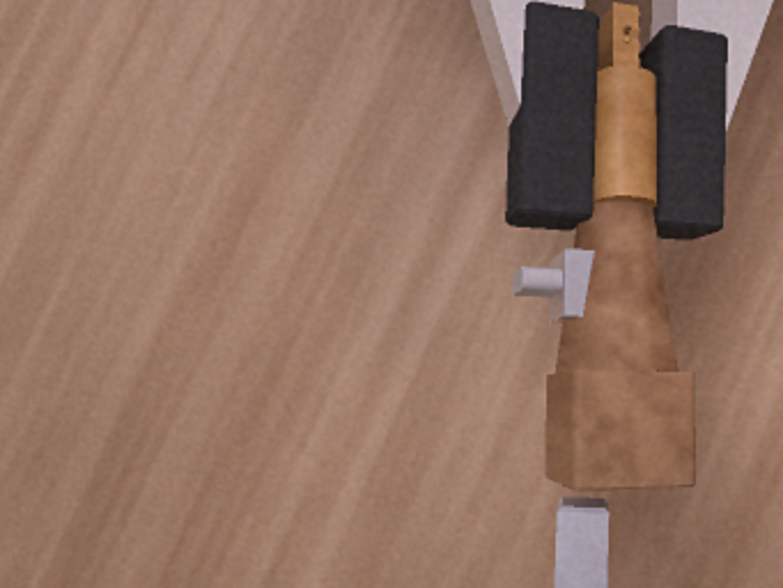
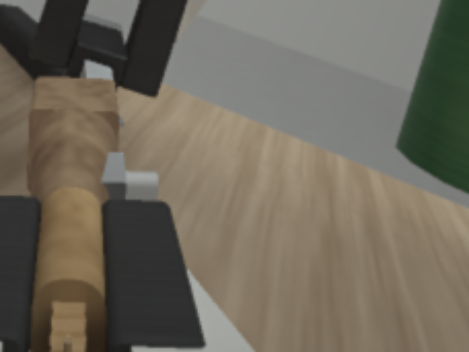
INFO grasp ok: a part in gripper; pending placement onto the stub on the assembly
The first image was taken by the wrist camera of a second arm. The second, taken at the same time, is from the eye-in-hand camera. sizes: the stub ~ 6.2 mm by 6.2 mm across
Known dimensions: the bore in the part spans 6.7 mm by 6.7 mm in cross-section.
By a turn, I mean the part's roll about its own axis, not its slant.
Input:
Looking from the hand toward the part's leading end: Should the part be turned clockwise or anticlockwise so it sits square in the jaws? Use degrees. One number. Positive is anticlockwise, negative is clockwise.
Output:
0
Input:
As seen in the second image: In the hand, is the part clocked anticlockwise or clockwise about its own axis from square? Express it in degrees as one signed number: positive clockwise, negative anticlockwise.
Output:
0
